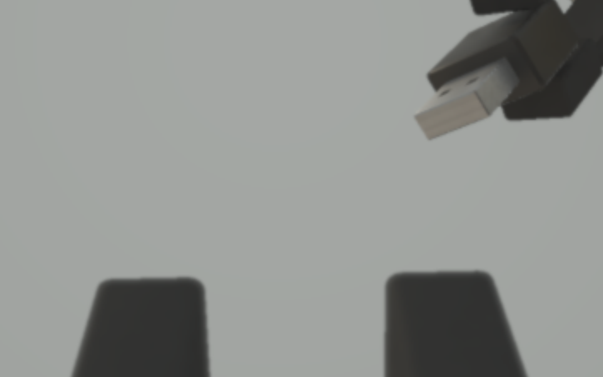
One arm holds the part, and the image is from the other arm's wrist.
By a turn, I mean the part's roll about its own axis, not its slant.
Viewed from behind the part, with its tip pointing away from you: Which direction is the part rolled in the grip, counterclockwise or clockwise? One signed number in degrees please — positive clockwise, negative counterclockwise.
+16
